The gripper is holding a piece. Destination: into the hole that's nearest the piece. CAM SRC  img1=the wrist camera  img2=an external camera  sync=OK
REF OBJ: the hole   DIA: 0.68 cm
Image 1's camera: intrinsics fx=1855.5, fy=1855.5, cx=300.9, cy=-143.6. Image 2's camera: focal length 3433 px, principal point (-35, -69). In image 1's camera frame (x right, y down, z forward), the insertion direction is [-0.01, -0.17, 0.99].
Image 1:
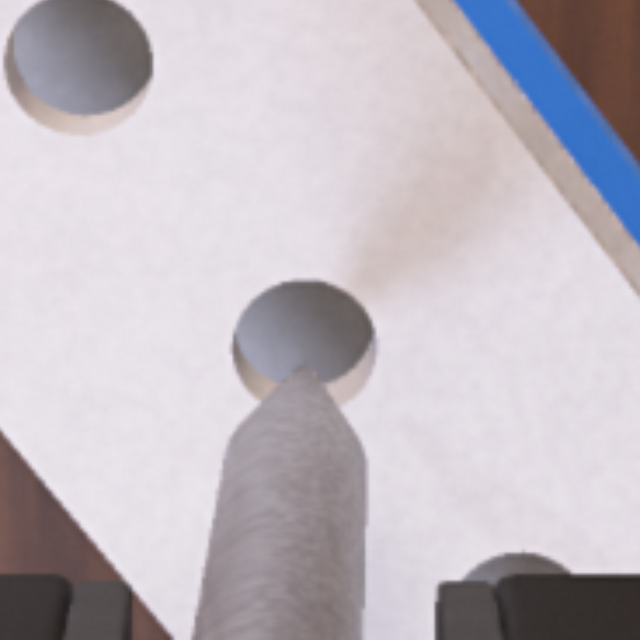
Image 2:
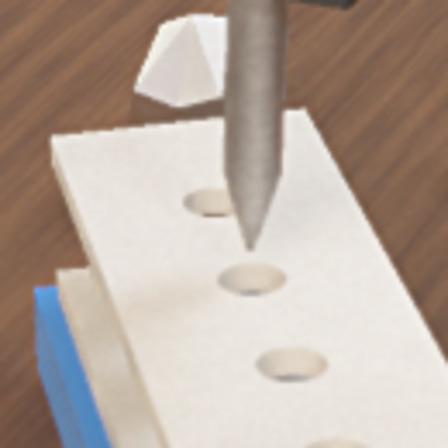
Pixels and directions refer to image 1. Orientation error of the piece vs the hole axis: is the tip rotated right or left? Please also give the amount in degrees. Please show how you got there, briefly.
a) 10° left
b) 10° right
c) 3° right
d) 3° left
Tip at (304, 372)
10 mm back along its center line: (293, 484)
If it were straight, that would be at (306, 484)
The difference has a component of 13.3 px left
At about 25.41 px/mm, that's 13.3 / 25.41 = 0.5 mm
Its tail end leans asin(0.5 / 10) = 3° that way, so its tip points right
Answer: c
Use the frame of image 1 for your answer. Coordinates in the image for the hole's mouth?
(304, 348)
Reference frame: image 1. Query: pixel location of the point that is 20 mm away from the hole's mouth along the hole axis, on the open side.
(309, 585)
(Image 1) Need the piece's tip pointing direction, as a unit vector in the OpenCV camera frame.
[0.05, -0.17, 0.98]
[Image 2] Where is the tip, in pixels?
(249, 250)
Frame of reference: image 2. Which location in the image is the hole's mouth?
(252, 279)
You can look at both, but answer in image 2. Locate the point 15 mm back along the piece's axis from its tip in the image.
(254, 111)
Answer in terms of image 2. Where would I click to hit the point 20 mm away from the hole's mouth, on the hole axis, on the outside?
(247, 92)
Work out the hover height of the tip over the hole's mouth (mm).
3.4
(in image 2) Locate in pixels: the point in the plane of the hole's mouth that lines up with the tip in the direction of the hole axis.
(250, 281)
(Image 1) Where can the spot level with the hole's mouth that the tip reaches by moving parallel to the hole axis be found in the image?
(303, 340)
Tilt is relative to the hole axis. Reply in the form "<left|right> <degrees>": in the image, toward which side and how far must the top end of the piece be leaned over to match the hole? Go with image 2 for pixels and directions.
left 3
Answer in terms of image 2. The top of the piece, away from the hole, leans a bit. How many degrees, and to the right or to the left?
3° to the right
